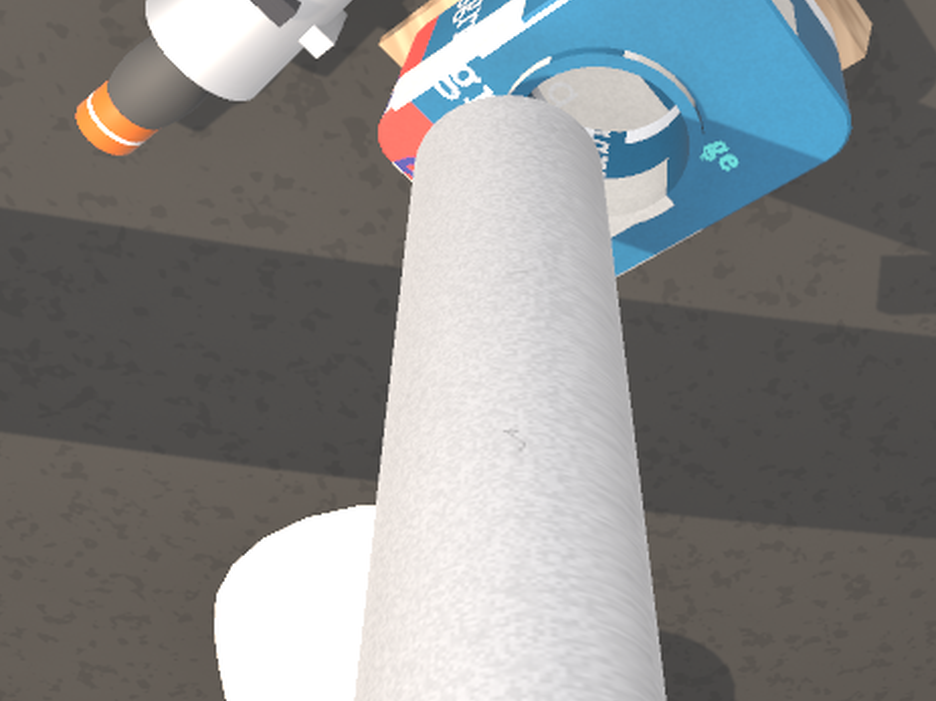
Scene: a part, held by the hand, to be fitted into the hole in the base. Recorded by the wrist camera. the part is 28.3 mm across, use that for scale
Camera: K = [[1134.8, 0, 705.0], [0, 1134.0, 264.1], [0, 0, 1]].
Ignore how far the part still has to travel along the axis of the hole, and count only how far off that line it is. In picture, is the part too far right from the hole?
No
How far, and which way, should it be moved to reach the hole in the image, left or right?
13 mm right
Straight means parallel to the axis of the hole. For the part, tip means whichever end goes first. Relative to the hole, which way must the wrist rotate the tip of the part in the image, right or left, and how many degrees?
Right, 7 degrees
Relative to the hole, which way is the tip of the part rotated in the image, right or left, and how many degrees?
Left, 7 degrees
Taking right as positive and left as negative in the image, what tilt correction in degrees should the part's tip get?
7°
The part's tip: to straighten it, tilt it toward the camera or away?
Toward, by 2°.
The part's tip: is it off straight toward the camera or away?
Away, by 2°.
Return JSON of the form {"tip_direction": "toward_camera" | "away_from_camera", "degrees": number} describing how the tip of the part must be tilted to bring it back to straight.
{"tip_direction": "toward_camera", "degrees": 2}
